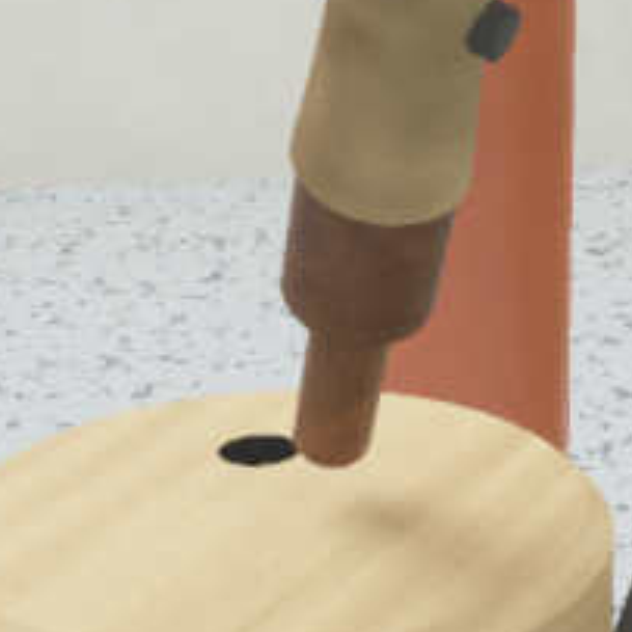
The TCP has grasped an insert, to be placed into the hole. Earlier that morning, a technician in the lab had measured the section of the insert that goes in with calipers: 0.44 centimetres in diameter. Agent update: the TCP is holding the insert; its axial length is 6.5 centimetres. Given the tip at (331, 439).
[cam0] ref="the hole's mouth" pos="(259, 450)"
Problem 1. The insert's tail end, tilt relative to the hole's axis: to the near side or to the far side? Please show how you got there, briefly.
If it were straight, the insert would be seen about 67° from end-on
It's seen about 37° from end-on
Its tail end leans 67 - 37 = 30° to the near side, so its tip points to the far side
So: near side
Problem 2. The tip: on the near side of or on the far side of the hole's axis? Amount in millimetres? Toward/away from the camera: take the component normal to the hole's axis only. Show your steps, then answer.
Tip at (331, 439), hole at (259, 450)
Gap along the axis ≈ 4.3 mm
Pushed straight in, it lands at (334, 505)
Its miss has a component of 59.6 px to the near side
Scale that way ≈ 6.74 px/mm
Offset = 59.6 / 6.74 = 8.8 mm
So: near side, 8.8 mm
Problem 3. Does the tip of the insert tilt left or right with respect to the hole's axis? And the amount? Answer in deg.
left, 7 degrees
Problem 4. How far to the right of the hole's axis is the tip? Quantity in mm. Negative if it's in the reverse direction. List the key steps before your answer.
Tip at (331, 439), hole at (259, 450)
Gap along the axis ≈ 4.3 mm
Pushed straight in, it lands at (334, 505)
Its miss has a component of 71.8 px right
Scale that way ≈ 17.14 px/mm
Offset = 71.8 / 17.14 = 4.2 mm
So: 4.2
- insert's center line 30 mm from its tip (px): (400, 57)
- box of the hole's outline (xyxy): [217, 434, 301, 466]
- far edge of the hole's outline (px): (259, 434)
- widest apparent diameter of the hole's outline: 84 px
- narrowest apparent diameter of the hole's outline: 32 px
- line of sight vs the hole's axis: 67 degrees
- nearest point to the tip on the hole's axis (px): (256, 386)
